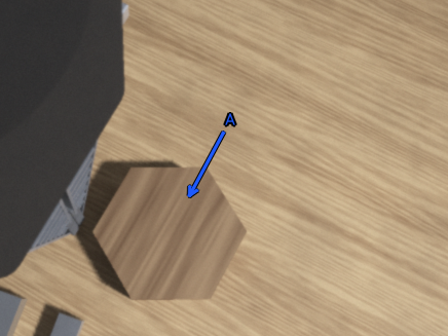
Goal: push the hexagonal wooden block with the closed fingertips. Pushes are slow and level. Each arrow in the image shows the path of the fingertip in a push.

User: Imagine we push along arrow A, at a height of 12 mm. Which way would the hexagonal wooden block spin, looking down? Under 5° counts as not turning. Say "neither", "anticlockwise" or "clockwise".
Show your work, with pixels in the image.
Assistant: The push goes from (223, 132) to (189, 195).
In the image, it goes mostly down.
The center of mass is at (168, 235).
The push's line passes through the center of mass.
Pushing down, through the center of mass, slides it with almost no turn.
Answer: neither
